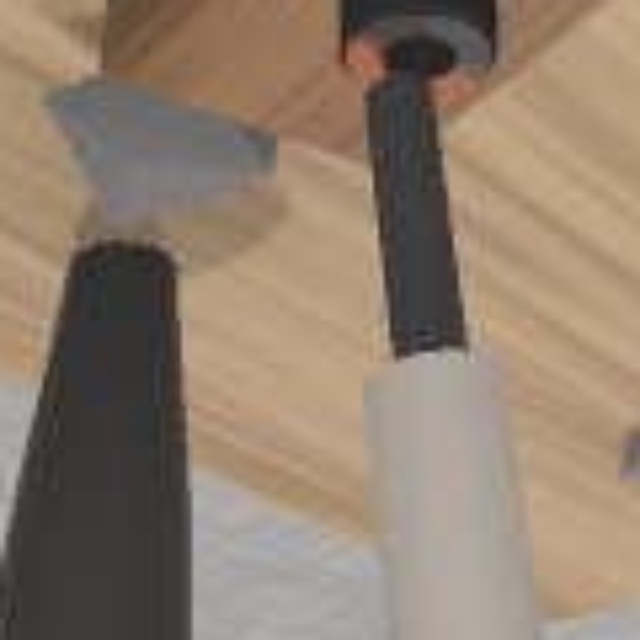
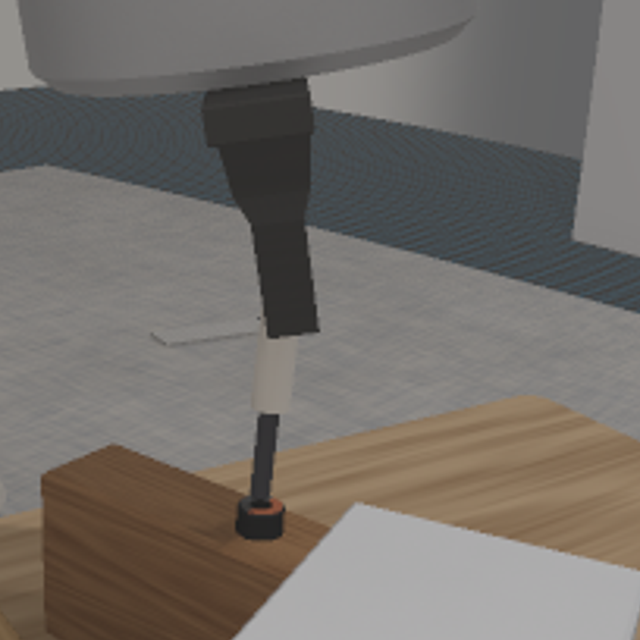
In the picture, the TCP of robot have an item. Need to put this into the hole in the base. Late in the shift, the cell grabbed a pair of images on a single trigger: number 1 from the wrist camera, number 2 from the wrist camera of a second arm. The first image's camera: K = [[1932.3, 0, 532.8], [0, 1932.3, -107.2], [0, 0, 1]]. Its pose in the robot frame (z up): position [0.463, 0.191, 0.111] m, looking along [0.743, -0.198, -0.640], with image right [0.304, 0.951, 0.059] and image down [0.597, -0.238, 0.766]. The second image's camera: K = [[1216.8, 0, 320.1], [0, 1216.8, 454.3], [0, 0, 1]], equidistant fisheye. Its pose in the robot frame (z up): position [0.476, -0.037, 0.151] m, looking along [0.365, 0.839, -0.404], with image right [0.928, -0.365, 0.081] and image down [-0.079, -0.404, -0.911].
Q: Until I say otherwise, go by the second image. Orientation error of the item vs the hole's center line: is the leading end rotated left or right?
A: Left
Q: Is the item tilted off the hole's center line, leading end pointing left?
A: Yes
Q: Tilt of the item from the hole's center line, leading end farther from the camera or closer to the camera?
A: Closer
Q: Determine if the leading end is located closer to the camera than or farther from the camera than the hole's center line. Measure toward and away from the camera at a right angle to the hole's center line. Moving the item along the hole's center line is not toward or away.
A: Closer
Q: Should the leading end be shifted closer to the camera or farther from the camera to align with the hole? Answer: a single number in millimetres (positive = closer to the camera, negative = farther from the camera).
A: -1.3
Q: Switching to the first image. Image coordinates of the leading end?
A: [397, 85]
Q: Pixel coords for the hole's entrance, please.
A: [419, 58]
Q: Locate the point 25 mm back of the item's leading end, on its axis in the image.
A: [450, 514]
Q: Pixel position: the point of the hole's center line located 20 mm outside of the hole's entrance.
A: [427, 377]
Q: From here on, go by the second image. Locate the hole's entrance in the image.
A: [261, 504]
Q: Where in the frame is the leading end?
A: [259, 497]
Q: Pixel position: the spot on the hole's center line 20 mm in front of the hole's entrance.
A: [267, 408]
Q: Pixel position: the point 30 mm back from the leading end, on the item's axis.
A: [277, 346]
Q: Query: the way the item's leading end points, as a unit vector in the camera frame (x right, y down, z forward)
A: [-0.12, 0.94, 0.32]
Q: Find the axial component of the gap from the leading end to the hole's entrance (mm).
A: 2.1 mm
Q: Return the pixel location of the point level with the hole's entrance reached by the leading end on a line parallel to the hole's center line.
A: [258, 507]
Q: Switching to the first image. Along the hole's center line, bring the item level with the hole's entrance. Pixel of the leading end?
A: [397, 54]
